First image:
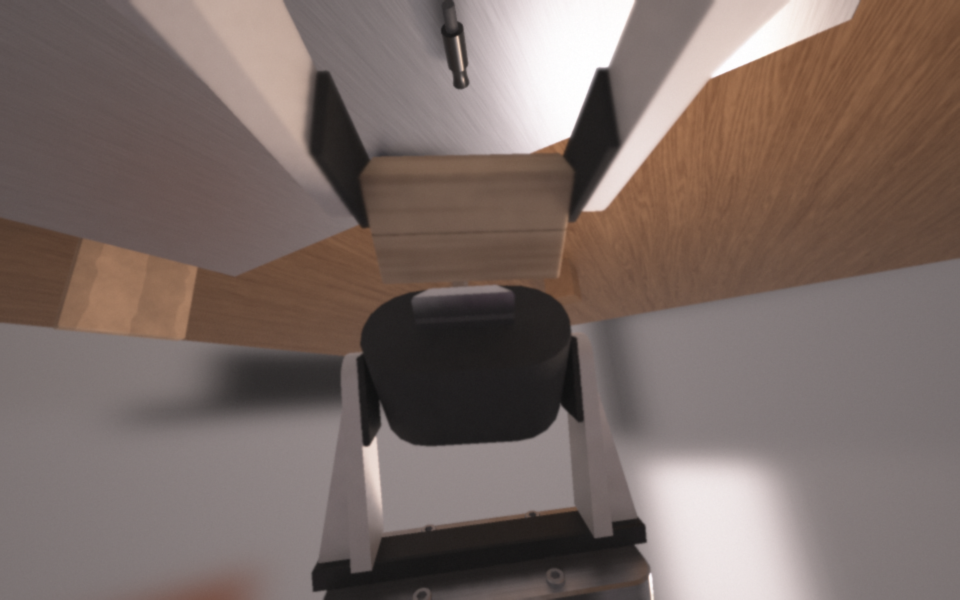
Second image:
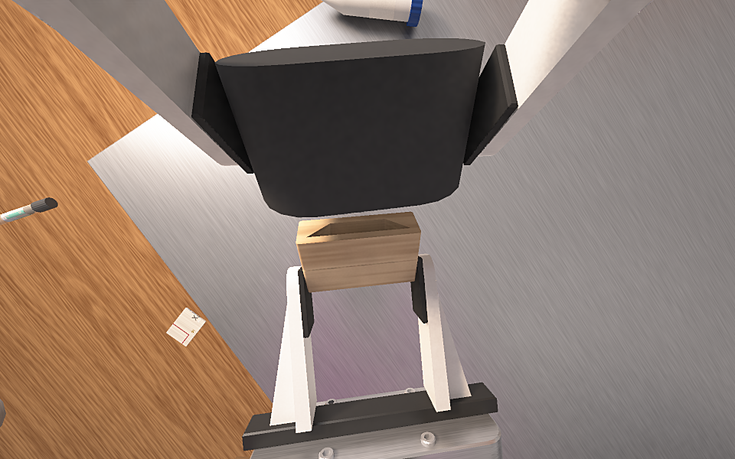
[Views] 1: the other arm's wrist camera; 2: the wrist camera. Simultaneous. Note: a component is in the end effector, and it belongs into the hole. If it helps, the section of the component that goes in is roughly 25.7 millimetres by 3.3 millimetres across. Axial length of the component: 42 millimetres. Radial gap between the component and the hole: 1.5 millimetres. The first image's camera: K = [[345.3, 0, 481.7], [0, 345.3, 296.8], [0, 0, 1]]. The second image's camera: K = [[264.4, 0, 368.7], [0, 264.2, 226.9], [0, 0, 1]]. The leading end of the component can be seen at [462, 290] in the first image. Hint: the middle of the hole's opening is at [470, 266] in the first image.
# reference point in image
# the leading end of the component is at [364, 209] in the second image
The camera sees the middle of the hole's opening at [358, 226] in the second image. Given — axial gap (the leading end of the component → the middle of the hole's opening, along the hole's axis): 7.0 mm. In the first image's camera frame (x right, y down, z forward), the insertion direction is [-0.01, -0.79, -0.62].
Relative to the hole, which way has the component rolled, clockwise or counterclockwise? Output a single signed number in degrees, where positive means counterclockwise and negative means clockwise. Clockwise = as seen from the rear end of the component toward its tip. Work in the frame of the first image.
0
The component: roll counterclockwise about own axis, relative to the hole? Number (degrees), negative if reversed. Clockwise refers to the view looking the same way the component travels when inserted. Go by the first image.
0
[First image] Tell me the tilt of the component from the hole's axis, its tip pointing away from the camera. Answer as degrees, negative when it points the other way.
1
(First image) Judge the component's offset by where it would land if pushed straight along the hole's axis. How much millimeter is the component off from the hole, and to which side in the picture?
2.3 mm to the left
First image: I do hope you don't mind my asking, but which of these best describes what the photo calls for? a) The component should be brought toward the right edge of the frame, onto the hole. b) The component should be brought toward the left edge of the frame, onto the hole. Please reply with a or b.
a
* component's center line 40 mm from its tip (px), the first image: [472, 391]
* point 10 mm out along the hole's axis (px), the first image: [472, 299]
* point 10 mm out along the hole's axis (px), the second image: [356, 201]
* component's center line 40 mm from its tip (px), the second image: [353, 61]
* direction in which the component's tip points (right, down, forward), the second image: [0.05, 0.78, 0.63]
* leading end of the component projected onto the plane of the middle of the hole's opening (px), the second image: [365, 226]
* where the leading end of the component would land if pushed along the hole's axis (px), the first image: [461, 267]
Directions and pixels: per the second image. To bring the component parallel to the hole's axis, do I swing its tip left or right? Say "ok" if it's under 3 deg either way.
ok
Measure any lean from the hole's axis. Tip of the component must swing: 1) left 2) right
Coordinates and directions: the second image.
1
